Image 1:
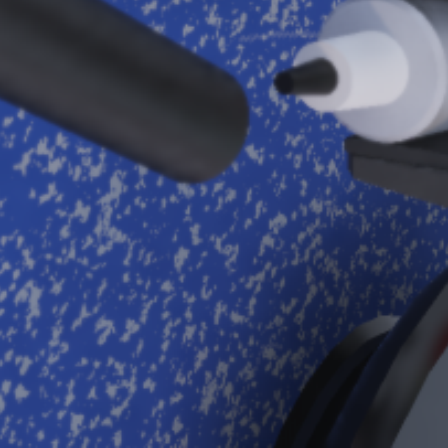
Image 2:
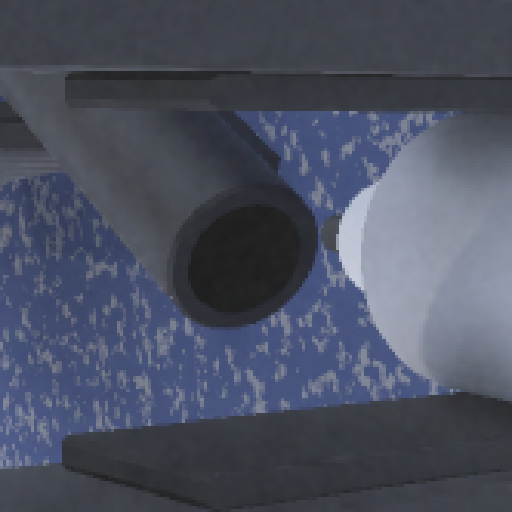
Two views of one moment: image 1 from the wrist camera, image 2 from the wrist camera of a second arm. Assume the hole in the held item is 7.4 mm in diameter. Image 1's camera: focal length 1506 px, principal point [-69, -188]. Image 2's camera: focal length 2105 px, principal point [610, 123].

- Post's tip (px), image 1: [283, 83]
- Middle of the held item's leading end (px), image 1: [198, 124]
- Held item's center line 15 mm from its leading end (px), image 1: [92, 69]
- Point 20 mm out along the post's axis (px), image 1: [140, 107]
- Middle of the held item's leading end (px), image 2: [245, 259]
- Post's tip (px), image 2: [336, 232]
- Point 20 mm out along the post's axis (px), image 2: [190, 215]
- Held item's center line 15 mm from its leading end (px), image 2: [153, 157]
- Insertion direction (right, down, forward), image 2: [0.58, 0.01, -0.82]
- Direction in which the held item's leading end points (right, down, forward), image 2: [0.54, 0.40, -0.74]
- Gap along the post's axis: 12 mm
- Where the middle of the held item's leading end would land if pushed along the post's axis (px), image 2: [338, 273]
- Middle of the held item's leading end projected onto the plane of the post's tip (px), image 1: [281, 108]
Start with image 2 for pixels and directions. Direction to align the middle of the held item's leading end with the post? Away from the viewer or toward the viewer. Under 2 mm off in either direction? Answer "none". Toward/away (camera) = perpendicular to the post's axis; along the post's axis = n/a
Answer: none
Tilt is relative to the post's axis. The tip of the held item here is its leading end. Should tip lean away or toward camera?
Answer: toward
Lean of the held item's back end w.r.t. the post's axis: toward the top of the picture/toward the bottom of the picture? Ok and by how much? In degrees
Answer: 22 degrees up
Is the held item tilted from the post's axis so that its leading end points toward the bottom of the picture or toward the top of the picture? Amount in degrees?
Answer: 22 degrees down
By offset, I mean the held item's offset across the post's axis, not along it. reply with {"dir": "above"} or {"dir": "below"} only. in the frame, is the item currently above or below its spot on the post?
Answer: {"dir": "below"}
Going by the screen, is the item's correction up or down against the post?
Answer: The correction is up on the screen.
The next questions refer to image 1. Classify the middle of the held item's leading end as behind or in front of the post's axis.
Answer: Behind
